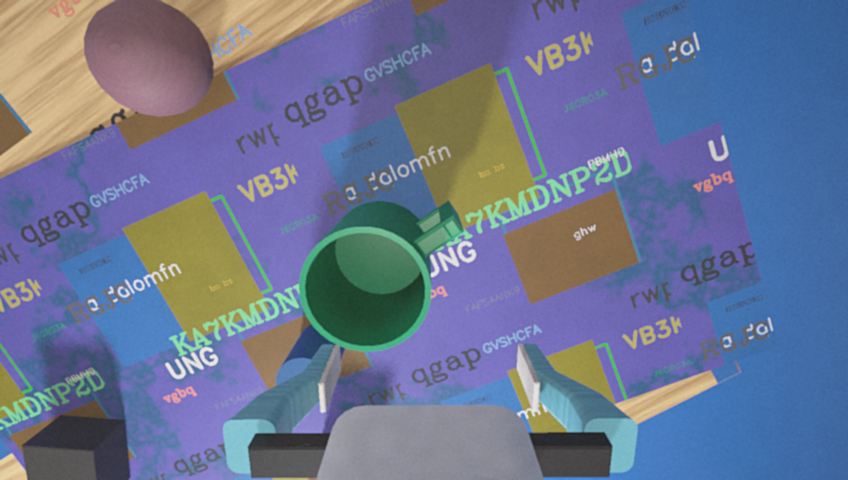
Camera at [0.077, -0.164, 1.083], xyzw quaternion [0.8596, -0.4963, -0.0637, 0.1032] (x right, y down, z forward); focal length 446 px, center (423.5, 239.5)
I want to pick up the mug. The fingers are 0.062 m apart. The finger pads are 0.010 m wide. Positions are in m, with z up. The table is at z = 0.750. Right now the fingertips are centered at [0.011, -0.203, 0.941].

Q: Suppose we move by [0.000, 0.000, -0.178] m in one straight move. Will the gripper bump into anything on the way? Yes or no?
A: Yes

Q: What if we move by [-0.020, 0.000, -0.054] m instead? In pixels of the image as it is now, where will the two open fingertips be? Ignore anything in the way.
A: [342, 333] and [472, 333]

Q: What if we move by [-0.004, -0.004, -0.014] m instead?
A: [352, 351] and [513, 350]

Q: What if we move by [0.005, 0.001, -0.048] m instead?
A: [363, 294] and [499, 293]

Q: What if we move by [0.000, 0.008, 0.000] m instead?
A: [321, 347] and [498, 346]

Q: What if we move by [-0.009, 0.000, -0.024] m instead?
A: [342, 344] and [493, 343]

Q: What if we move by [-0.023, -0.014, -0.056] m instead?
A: [365, 349] and [493, 349]

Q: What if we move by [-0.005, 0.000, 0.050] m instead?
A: [292, 474] and [547, 473]

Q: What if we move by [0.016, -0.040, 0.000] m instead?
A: [462, 372] and [638, 372]
